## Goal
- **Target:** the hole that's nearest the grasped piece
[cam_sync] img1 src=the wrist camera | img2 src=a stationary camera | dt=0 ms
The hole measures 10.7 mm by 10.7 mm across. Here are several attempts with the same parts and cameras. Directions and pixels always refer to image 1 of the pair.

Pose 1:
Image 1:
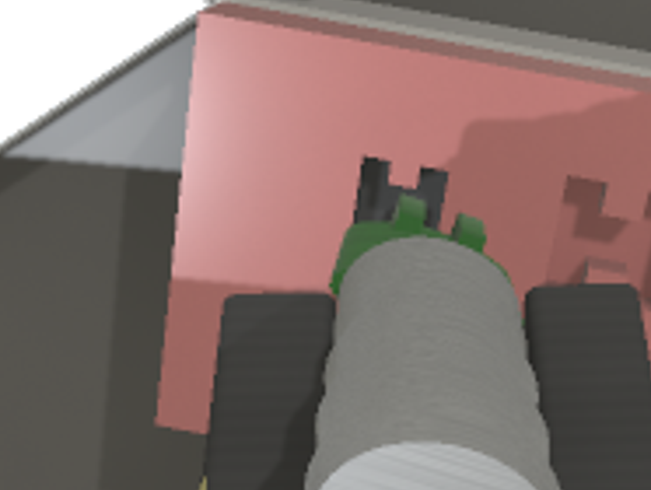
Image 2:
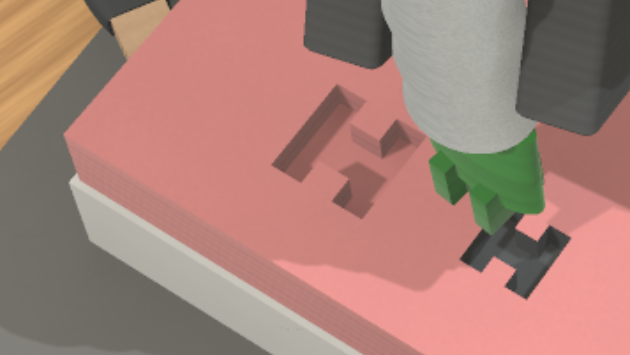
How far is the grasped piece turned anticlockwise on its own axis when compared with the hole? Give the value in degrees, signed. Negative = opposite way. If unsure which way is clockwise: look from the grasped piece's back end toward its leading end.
-9
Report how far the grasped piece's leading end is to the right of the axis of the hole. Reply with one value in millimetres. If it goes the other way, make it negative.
5
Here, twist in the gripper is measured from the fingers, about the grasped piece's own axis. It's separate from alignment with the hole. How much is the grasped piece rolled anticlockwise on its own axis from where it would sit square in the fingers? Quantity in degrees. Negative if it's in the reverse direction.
-20
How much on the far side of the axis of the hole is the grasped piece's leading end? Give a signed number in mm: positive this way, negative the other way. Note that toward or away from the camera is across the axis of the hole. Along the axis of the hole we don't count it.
1
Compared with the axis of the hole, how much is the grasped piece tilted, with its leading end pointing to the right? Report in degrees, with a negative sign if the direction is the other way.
-5
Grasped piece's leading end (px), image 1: (427, 245)
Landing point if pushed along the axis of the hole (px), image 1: (433, 223)
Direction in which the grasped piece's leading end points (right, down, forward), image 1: [0.01, -0.35, 0.94]

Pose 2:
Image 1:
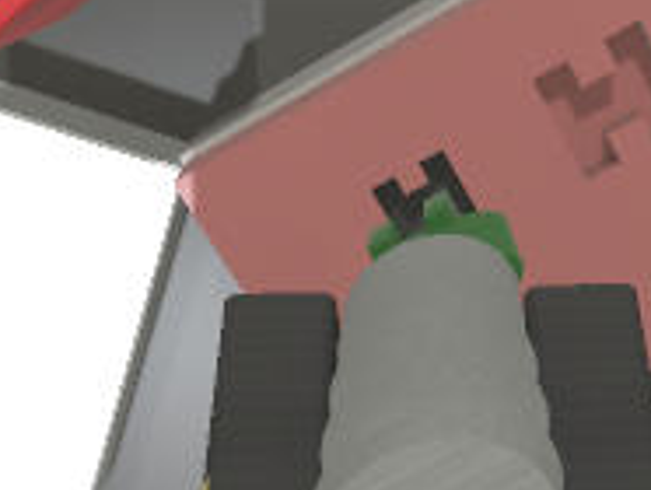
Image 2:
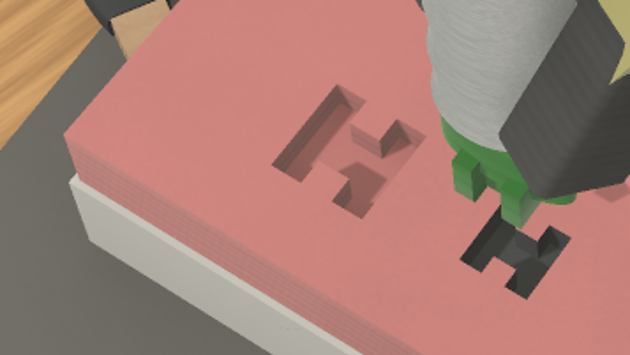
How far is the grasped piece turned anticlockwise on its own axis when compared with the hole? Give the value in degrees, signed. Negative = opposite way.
0
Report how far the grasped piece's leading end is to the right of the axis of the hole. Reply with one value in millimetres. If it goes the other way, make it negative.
0
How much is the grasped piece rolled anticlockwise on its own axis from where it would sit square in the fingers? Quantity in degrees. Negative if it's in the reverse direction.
28
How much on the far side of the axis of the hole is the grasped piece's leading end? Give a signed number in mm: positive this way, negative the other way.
0
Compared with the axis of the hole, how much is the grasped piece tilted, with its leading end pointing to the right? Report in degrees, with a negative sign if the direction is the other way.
0
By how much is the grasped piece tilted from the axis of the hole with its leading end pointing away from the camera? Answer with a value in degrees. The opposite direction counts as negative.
0
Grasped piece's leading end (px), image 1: (428, 245)
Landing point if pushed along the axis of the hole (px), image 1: (427, 203)
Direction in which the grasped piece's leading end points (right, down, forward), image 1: [0.01, -0.35, 0.94]

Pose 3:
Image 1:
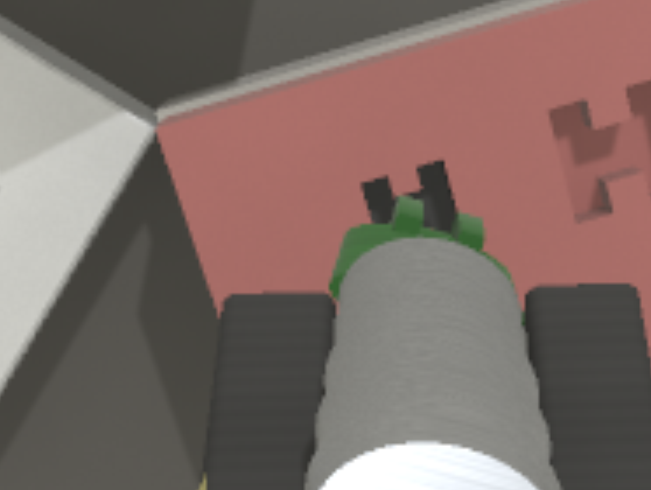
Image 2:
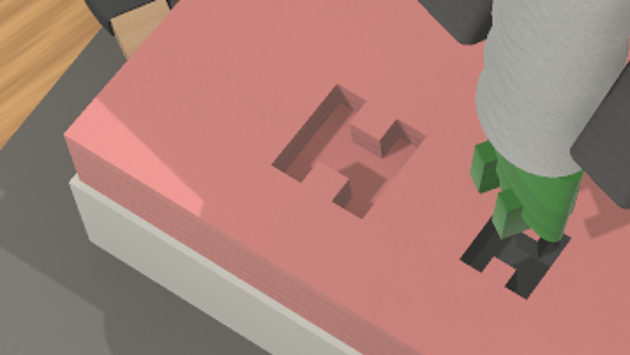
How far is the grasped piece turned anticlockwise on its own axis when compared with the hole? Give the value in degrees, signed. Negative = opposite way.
-32
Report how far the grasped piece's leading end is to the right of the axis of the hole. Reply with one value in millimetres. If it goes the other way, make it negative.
1
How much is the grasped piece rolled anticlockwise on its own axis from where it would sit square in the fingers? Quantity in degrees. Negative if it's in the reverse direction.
-18
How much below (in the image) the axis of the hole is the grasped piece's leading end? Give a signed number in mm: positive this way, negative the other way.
2
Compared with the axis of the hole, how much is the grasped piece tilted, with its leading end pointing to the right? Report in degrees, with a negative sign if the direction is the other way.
5
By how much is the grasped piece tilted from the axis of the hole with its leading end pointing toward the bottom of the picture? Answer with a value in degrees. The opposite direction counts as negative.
-5
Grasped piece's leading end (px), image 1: (428, 245)
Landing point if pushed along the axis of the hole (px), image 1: (417, 225)
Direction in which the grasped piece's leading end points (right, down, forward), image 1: [0.01, -0.35, 0.94]
